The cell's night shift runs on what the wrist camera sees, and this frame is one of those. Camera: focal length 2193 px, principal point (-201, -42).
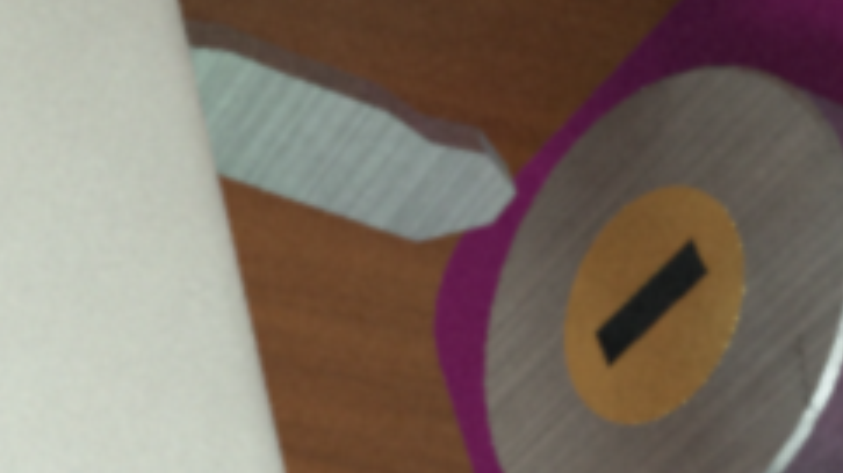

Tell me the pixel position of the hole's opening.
(650, 303)
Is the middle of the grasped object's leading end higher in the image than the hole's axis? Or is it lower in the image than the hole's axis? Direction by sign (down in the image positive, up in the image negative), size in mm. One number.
-2.6
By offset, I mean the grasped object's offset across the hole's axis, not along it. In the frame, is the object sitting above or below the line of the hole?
Above
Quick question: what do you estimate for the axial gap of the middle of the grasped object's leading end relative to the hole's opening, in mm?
11.6 mm
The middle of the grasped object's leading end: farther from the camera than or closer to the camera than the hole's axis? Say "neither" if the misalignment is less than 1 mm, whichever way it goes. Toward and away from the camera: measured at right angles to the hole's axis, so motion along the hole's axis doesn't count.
neither
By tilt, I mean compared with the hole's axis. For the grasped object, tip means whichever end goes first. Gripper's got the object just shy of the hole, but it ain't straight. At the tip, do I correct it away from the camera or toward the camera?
Away
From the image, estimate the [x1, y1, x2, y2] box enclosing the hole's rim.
[594, 237, 709, 368]
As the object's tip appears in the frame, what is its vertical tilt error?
Tip tilted up
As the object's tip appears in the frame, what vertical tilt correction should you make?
Tip tilted down
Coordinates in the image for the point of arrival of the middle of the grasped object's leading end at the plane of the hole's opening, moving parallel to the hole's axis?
(662, 260)
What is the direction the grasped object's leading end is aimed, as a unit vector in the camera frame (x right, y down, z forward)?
[0.92, 0.32, 0.21]
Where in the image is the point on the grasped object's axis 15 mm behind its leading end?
(262, 111)
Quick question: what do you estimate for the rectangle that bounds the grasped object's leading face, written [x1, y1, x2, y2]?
[481, 164, 516, 222]
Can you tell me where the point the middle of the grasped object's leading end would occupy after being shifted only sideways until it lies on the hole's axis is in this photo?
(485, 237)
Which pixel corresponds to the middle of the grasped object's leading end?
(498, 193)
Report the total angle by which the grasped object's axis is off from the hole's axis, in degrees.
4°
